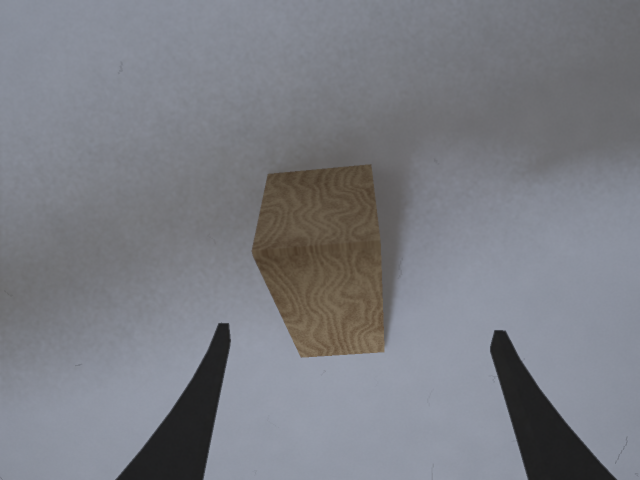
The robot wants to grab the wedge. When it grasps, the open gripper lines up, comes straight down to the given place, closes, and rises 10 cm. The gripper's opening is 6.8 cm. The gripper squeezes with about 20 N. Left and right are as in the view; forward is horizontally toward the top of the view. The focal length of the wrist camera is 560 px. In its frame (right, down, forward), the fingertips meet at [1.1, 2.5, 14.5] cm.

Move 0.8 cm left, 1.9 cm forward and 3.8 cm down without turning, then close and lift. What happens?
It slips out as the fingers close.
